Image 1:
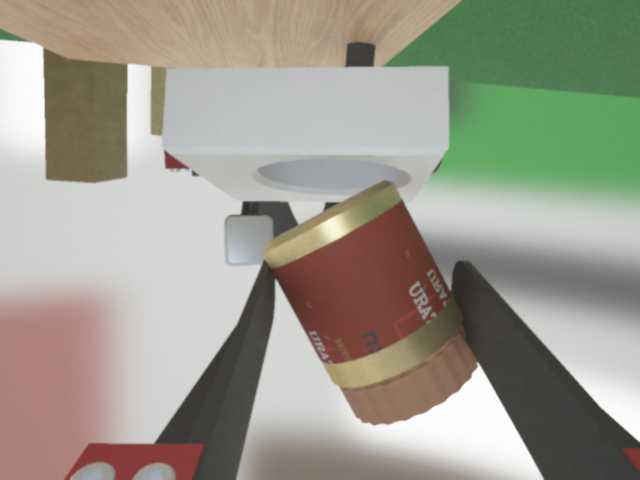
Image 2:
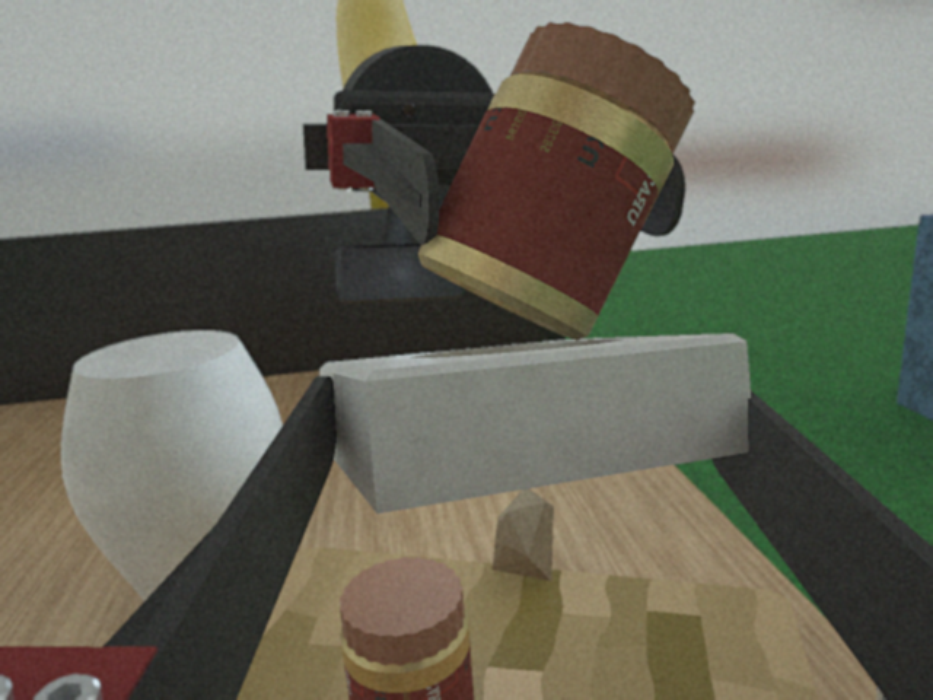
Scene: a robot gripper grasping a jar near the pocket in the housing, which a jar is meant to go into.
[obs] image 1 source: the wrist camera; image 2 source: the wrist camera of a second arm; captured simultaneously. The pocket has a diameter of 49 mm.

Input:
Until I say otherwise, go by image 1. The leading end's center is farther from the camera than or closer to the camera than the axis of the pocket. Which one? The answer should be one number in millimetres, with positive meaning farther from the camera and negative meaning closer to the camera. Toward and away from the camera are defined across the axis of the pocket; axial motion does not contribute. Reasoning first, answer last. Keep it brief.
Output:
Image 1: leading end at (324, 212), pocket at (331, 180)
Image 2: leading end at (498, 302), pocket at (516, 348)
Let g be the gap along the axis, d the offset away from image 1's camera, and s the offset to the right in image 1
s ≈ -1.9 mm
In image 1 it looks 10.3 mm out along the axis: 0.98 g + 0.22 d = 10.3
In image 2 it looks -3.4 mm across the axis (right is positive): 0.31 d + 0.95 s = -3.4
Solving: g = 11.7 mm, d = -5.1 mm
Answer: -5.1
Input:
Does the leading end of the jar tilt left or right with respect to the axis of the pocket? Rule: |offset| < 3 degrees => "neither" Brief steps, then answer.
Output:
Leading end at (324, 212)
50 mm back along its center line: (396, 346)
If it were straight, that would be at (320, 371)
The difference has a component of 77.5 px right
At about 3.14 px/mm, that's 77.5 / 3.14 = 24.7 mm
Its back end leans asin(24.7 / 50) = 30° that way, so its leading end points left
Answer: Left
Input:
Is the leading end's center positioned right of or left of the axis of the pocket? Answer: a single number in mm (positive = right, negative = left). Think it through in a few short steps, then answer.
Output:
Leading end at (324, 212), pocket at (331, 180)
Gap along the axis ≈ 11.7 mm
Pushed straight in, it lands at (325, 176)
Its miss has a component of 5.9 px left
Scale that way ≈ 3.04 px/mm
Offset = 5.9 / 3.04 = 1.9 mm
Answer: -1.9
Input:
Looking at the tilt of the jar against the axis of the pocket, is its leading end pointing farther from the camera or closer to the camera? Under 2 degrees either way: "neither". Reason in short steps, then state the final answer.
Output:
If it were straight, the jar would be seen about 81° from end-on
It's seen about 91° from end-on
Its back end leans 91 - 81 = 10° farther from the camera, so its leading end points closer to the camera
Answer: Closer
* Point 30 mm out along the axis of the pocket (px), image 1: (328, 269)
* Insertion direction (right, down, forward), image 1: [0.03, -0.99, 0.11]
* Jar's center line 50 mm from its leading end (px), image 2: (587, 123)
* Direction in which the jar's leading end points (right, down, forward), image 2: [-0.44, 0.90, 0.04]
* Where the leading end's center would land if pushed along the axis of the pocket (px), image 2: (502, 348)
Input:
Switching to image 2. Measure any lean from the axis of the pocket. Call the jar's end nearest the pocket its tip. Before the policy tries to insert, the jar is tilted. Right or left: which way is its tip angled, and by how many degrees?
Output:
Left, 31 degrees
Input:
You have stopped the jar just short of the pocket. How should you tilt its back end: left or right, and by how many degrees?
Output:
Left, 31°
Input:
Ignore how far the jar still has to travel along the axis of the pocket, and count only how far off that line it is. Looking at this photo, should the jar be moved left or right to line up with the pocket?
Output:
It should be moved right.
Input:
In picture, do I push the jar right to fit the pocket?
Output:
Yes
